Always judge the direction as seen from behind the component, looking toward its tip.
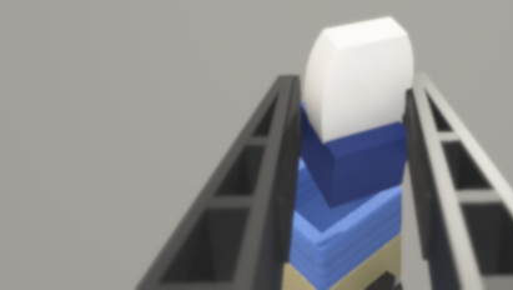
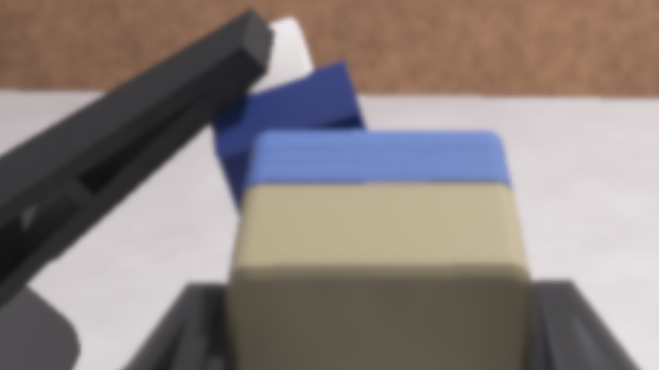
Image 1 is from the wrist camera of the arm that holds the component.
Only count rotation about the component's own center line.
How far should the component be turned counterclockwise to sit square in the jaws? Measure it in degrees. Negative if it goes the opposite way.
-26

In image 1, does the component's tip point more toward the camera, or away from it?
Away

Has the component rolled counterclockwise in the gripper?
Yes

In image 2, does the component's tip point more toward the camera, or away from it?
Toward
